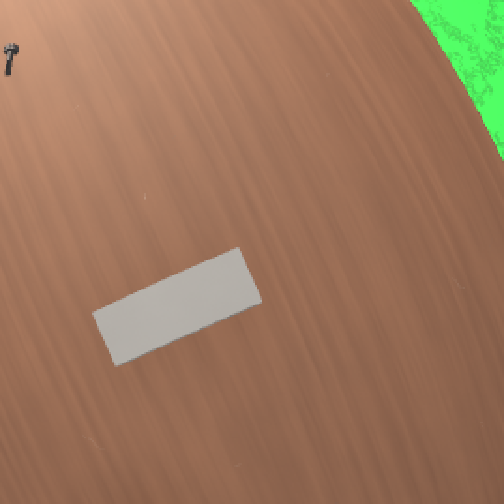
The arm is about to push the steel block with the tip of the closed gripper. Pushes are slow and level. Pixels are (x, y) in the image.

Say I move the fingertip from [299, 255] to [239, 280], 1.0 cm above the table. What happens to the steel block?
It slides along with almost no turn.
